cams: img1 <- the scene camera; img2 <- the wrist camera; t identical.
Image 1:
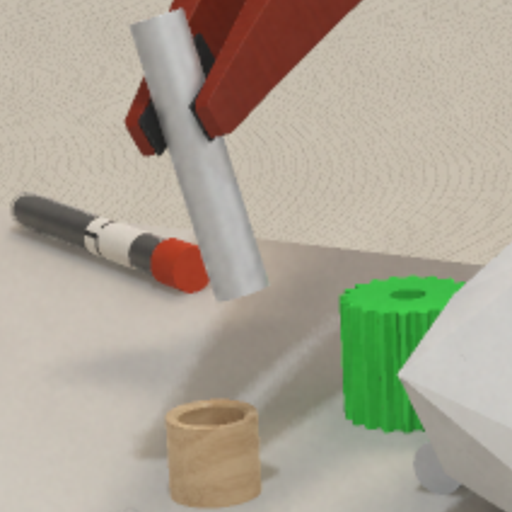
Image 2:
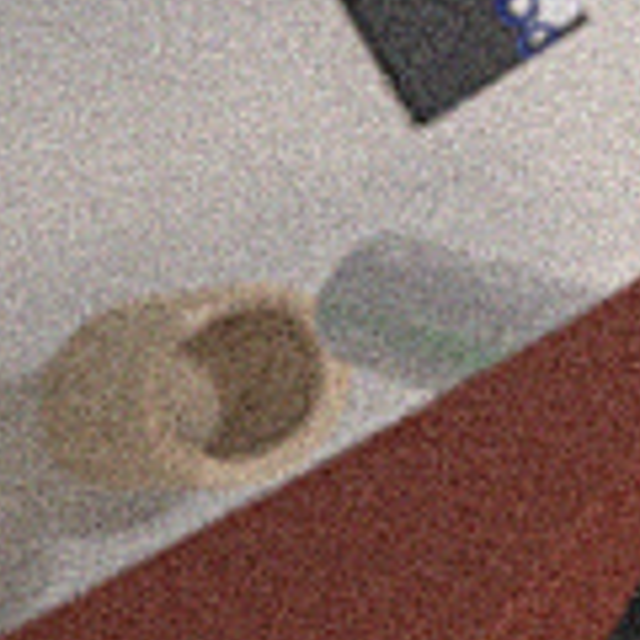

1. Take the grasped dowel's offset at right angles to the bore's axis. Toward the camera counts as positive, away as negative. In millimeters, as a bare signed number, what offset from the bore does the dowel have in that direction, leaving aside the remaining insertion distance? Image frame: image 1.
1
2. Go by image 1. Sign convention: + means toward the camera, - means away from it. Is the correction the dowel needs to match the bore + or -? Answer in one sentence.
The correction is -.
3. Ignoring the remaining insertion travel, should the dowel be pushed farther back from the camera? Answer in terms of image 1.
Yes.
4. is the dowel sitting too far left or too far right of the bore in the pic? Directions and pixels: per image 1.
too far right
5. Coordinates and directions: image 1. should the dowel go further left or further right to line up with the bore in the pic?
further left
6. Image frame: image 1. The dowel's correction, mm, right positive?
-7 mm
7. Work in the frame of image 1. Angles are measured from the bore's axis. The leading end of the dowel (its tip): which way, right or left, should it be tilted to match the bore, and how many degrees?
Left, 14.3°
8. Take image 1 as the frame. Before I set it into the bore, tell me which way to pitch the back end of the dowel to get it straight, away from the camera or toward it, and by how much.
Toward the camera by 9.4°
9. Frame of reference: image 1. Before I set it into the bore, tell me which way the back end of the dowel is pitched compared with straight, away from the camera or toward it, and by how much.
Away from the camera by 9.4°
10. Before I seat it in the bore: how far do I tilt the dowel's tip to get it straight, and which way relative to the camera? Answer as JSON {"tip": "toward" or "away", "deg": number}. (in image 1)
{"tip": "away", "deg": 9.4}
